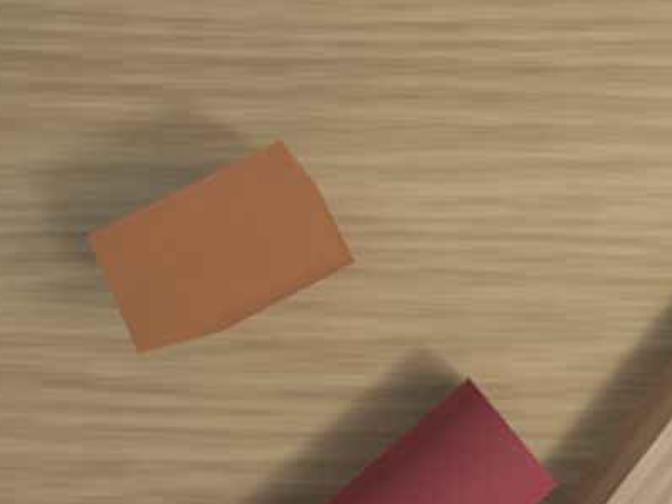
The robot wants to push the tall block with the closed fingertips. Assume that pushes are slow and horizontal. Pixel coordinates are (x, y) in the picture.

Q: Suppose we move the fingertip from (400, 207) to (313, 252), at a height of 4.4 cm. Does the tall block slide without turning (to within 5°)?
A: No
